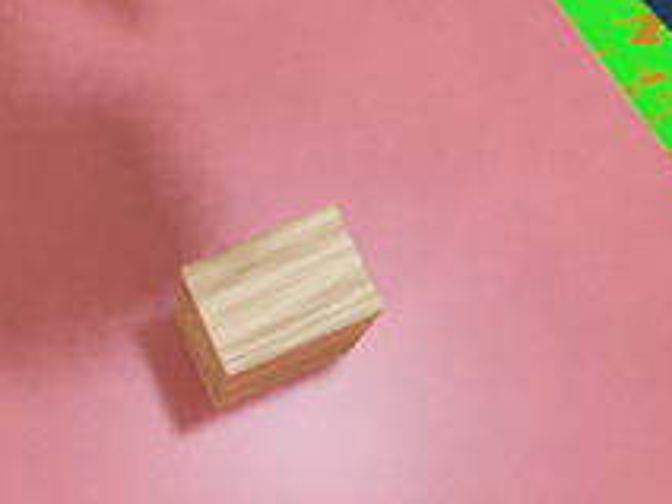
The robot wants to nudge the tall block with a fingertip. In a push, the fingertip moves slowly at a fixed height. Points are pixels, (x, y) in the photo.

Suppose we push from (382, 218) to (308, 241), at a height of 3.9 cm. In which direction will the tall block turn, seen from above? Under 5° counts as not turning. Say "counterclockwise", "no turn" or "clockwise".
counterclockwise
